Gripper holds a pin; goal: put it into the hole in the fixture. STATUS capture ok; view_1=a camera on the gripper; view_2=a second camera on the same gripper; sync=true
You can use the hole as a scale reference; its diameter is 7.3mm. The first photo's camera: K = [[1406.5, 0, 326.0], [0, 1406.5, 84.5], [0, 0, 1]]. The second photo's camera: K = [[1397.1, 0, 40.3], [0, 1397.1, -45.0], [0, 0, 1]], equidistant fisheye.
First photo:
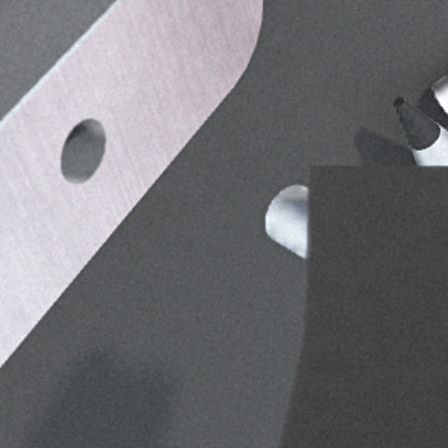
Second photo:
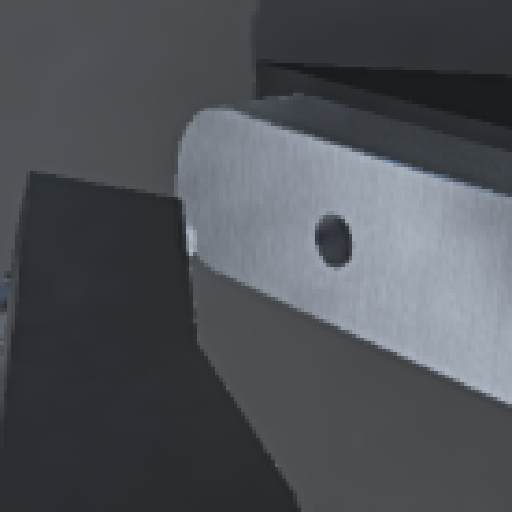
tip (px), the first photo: (286, 211)
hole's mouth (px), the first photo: (83, 151)
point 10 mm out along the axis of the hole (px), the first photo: (158, 177)
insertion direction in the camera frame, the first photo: [-0.85, -0.24, 0.47]
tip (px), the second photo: (177, 235)
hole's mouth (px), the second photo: (334, 241)
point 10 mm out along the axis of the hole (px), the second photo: (275, 253)
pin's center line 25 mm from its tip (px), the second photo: (29, 299)
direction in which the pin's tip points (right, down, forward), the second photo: [0.71, -0.14, 0.69]
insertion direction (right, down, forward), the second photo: [0.86, -0.04, 0.51]
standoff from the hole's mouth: 22.8 mm
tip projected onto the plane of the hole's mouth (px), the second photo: (318, 208)
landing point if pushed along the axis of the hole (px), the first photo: (111, 153)

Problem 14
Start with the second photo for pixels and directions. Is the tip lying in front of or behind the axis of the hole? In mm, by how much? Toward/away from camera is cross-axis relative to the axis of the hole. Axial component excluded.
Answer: behind, 1.7 mm

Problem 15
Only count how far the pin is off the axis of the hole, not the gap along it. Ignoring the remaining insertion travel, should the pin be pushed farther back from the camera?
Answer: No.

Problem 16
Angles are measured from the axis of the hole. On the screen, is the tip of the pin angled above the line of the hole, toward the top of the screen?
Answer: Yes

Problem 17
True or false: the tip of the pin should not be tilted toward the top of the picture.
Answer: True

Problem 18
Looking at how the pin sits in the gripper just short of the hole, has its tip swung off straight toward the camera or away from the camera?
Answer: Its tip has swung 12° away from the camera.

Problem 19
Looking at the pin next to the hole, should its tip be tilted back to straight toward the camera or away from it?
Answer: Its tip should be tilted back toward the camera.

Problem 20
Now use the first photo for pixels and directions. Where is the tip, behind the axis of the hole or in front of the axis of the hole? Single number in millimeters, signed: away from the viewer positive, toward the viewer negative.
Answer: 4.8
